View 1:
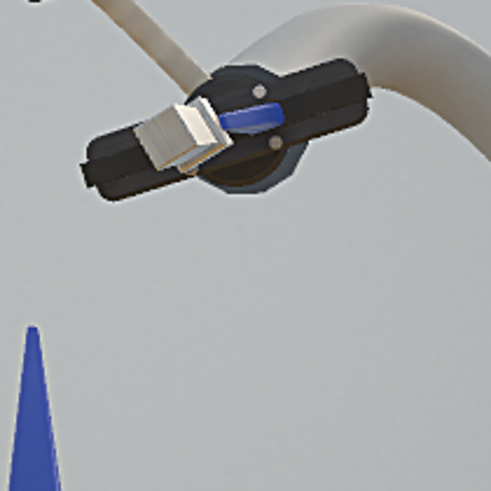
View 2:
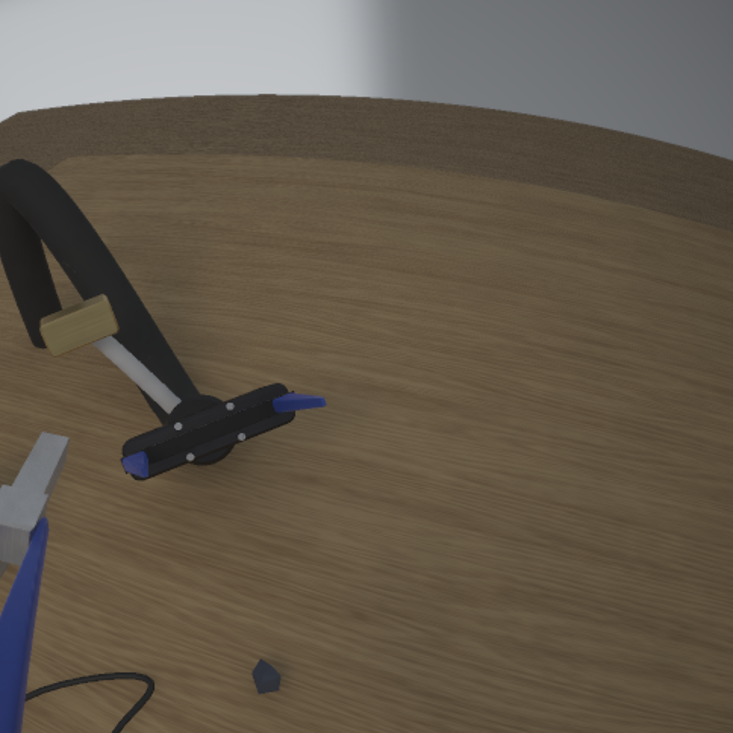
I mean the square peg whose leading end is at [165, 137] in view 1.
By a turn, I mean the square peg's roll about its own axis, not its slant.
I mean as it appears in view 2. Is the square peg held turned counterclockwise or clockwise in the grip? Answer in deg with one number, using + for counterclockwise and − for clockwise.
-14
